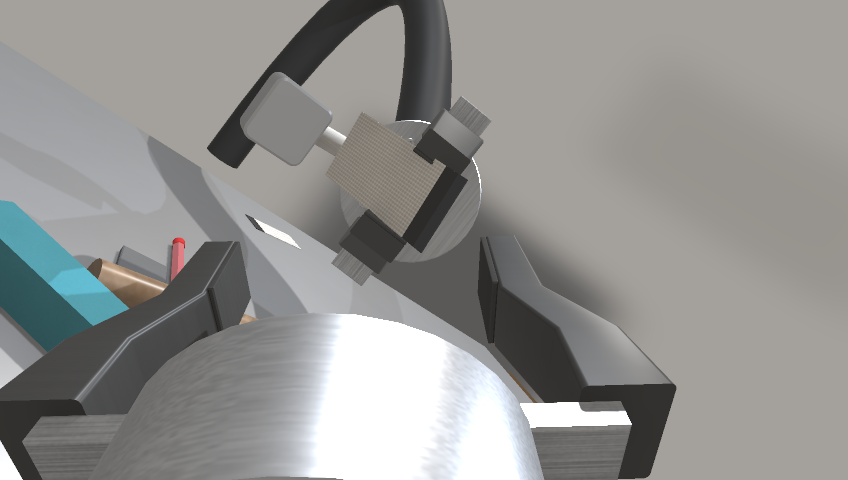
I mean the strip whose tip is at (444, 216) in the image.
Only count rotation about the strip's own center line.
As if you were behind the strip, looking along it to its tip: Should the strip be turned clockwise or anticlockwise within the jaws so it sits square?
Anticlockwise
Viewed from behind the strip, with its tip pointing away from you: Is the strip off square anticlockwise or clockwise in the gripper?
Clockwise
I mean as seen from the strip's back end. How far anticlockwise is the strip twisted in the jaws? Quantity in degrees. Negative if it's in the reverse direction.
-7
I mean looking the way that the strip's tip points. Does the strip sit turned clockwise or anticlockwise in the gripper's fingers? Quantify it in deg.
Clockwise, 7°
